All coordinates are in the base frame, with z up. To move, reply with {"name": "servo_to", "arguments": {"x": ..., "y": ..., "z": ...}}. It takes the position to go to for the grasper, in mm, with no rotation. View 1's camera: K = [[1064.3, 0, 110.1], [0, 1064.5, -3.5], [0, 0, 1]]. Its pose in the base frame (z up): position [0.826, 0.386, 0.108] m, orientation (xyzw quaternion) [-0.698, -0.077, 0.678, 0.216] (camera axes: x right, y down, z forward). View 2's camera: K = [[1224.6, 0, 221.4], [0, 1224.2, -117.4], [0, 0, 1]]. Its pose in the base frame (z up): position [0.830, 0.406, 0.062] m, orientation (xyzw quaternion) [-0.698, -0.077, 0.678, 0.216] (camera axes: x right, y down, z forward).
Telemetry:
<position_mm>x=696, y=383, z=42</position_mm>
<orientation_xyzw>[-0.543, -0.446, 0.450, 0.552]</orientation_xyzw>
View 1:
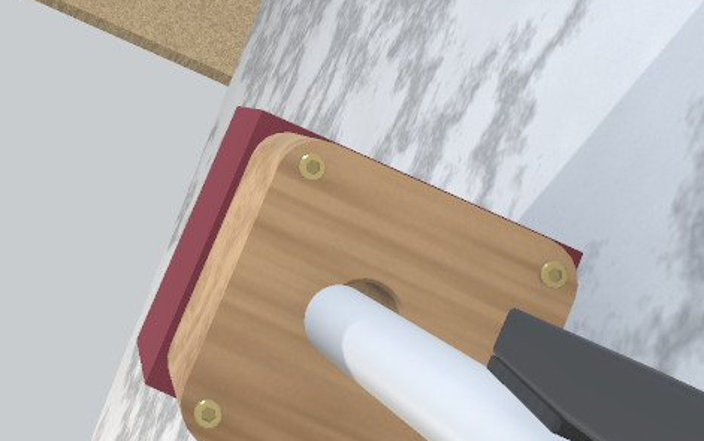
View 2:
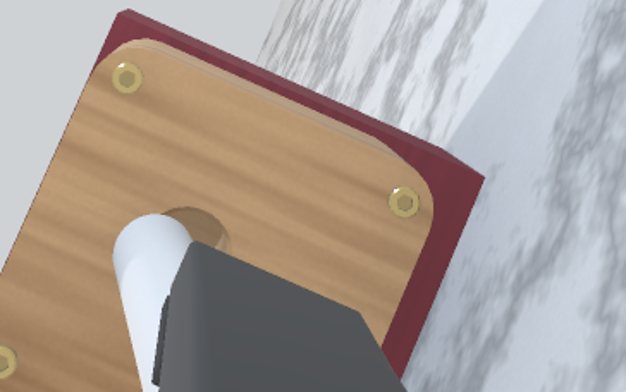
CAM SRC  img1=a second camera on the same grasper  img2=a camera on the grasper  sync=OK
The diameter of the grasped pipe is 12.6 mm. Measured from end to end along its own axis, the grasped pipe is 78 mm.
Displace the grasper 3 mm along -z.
{"name": "servo_to", "arguments": {"x": 696, "y": 383, "z": 39}}
